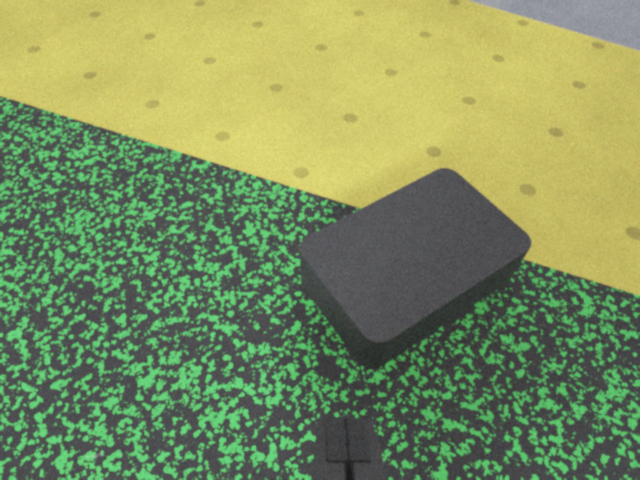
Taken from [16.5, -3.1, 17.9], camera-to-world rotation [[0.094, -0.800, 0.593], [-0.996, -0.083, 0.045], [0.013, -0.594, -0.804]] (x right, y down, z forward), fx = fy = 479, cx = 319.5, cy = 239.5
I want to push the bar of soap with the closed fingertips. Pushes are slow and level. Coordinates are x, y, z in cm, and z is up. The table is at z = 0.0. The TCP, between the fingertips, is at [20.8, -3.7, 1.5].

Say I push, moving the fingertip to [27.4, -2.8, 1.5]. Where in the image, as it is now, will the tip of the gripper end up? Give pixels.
[332, 264]

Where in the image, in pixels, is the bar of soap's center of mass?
[411, 260]

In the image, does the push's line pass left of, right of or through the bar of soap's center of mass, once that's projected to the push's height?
Left of it

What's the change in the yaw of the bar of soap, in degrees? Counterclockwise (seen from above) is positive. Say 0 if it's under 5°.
-25
